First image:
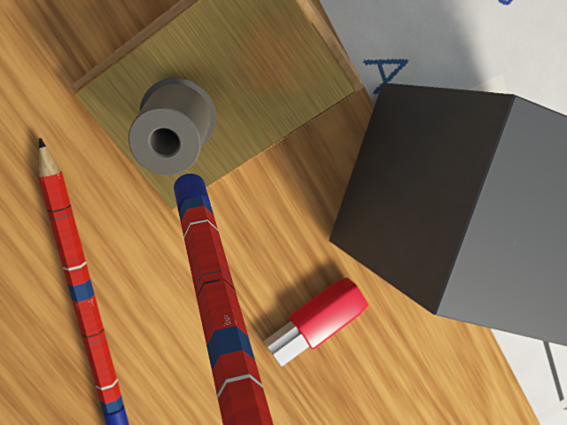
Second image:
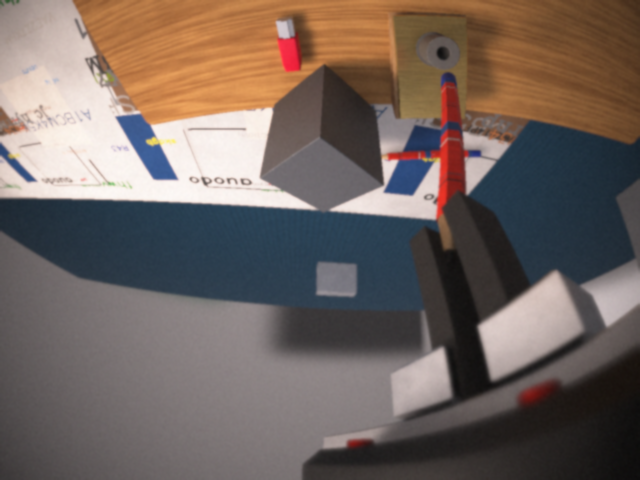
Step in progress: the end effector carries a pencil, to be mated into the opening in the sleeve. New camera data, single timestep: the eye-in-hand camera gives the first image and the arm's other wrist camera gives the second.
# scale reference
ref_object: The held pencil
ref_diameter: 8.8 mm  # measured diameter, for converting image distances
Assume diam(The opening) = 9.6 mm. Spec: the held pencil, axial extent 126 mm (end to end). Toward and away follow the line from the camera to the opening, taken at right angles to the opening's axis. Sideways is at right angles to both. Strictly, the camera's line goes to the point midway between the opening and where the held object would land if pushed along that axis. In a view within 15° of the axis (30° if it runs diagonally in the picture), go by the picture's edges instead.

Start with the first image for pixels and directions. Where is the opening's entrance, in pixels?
[164, 142]
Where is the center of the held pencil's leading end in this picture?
[189, 185]
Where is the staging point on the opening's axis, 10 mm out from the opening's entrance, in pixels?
[158, 153]
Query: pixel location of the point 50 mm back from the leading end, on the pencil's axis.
[217, 302]
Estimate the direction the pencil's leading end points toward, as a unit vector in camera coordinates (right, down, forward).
[-0.24, -0.55, 0.80]
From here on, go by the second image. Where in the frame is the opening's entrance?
[443, 53]
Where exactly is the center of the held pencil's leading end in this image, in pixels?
[448, 78]
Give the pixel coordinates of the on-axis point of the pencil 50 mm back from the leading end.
[451, 116]
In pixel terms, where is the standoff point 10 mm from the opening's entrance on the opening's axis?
[448, 55]
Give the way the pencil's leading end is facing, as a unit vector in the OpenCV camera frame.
[0.33, -0.75, 0.57]
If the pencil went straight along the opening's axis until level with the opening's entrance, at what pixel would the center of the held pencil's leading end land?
[434, 68]
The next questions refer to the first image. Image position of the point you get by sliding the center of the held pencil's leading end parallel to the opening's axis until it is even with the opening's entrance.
[204, 141]
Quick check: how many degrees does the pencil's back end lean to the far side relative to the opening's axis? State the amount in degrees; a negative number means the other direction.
0.1
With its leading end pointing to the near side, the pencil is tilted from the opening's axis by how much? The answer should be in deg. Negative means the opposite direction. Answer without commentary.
0.1
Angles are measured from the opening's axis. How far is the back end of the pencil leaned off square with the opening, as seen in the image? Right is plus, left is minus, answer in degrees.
17.0°
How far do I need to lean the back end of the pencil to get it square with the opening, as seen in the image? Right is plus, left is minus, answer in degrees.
-17.0°
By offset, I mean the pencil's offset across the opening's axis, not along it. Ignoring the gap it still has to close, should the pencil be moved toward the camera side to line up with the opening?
No
